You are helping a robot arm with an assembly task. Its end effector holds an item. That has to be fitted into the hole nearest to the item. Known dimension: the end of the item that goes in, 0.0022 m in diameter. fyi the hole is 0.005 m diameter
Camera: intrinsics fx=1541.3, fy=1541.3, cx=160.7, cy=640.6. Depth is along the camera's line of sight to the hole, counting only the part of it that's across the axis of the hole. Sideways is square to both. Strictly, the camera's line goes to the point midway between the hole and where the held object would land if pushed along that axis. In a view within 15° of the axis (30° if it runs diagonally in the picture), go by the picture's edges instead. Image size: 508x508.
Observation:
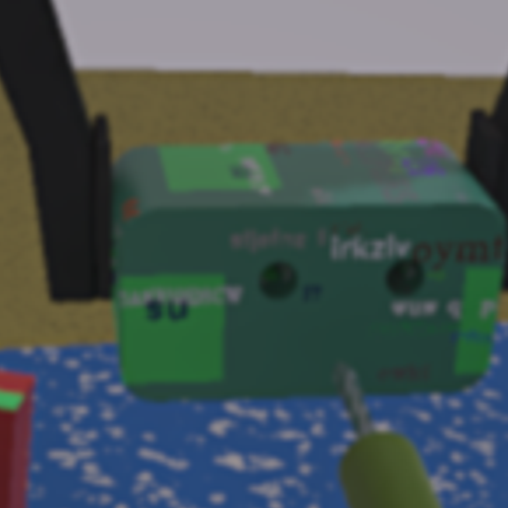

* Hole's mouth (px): (278, 281)
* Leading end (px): (338, 361)
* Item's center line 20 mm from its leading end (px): (369, 443)
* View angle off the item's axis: 27°
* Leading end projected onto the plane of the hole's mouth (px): (309, 291)

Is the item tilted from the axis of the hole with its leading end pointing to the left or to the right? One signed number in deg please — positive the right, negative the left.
+1

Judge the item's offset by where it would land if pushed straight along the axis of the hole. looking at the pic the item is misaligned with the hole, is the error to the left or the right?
to the right

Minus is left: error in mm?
3.1 mm

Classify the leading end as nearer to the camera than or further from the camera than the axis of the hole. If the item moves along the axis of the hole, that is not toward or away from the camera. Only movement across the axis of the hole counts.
Further

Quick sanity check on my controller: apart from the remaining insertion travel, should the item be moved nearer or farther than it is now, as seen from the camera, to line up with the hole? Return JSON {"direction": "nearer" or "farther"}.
{"direction": "nearer"}
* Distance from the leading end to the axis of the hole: 4.2 mm
